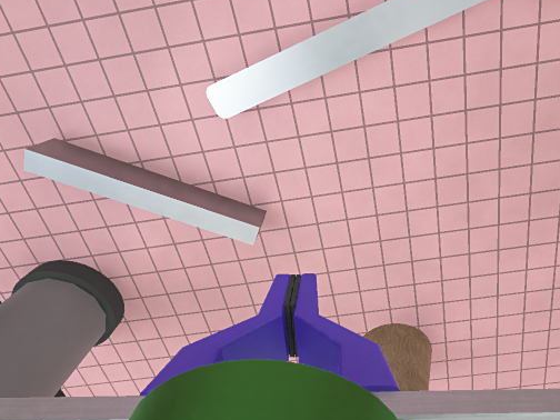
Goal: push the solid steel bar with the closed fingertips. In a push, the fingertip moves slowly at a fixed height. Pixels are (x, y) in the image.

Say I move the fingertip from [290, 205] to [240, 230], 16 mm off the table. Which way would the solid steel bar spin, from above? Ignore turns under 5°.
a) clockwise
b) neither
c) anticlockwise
a
